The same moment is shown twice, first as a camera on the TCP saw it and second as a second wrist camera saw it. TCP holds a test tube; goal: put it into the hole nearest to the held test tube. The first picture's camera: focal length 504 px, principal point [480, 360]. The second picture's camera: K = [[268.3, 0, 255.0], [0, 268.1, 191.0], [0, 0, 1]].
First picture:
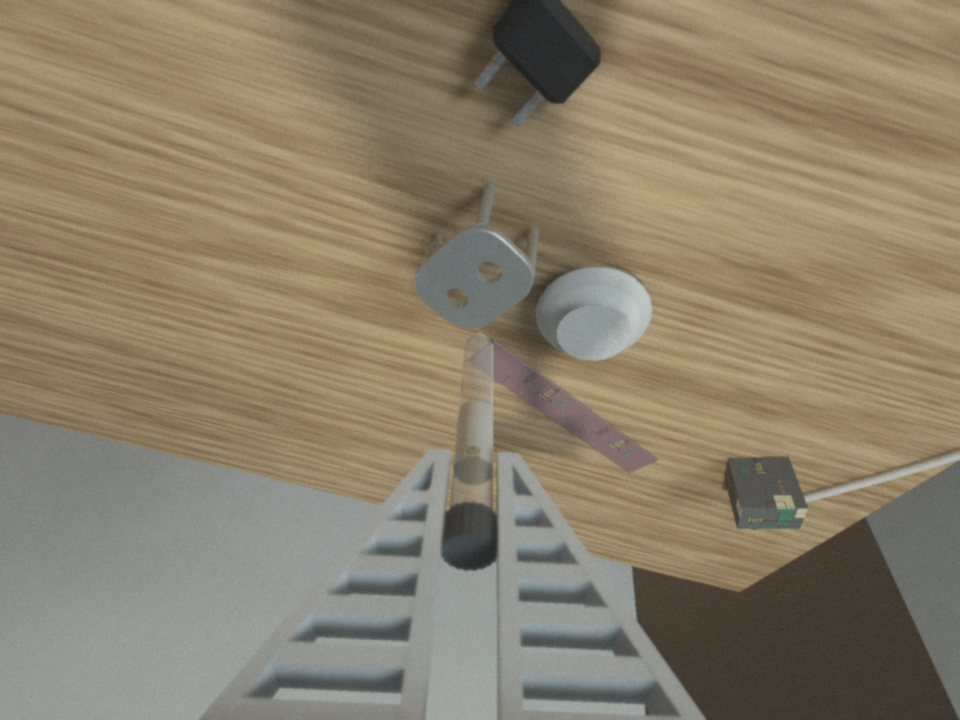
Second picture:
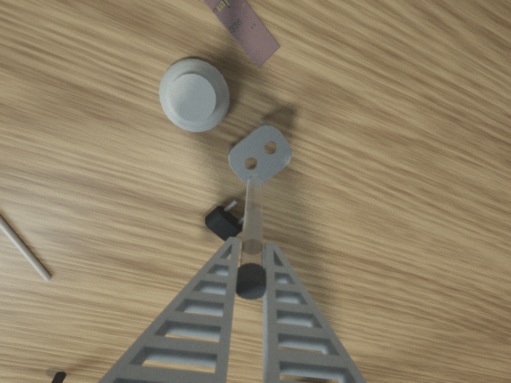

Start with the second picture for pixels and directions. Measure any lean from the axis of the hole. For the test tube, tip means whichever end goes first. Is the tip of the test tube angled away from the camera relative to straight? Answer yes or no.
no
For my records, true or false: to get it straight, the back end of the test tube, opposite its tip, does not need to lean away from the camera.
True
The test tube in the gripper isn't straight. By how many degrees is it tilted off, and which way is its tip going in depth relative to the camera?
8°, tip toward the camera
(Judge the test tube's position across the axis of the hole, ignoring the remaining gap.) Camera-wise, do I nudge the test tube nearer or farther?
farther
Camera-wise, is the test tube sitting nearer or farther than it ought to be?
nearer
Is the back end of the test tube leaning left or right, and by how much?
Left, 10°
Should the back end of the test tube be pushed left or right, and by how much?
Right, 10°
